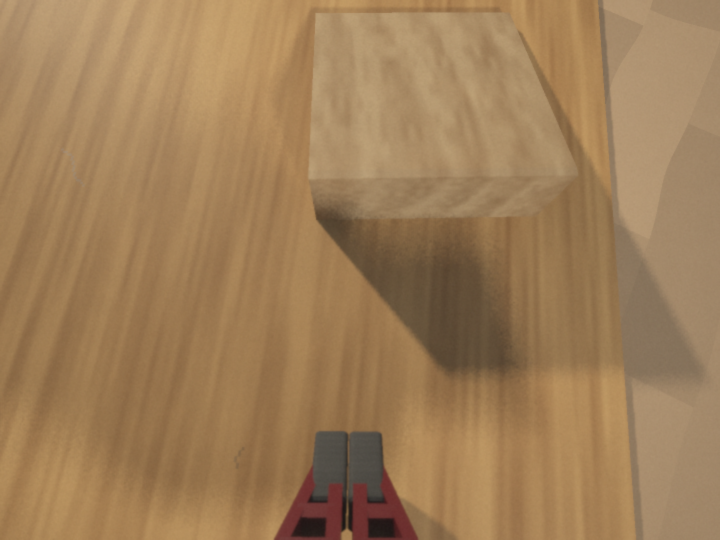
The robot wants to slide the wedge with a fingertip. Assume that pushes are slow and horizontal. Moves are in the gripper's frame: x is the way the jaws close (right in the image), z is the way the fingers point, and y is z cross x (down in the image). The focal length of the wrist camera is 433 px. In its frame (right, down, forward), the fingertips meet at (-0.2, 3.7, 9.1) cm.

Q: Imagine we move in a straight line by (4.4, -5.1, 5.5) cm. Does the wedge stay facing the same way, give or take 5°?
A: No

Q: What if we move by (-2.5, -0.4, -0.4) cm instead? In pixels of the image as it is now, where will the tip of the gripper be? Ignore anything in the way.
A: (220, 448)

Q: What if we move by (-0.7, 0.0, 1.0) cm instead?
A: (320, 410)
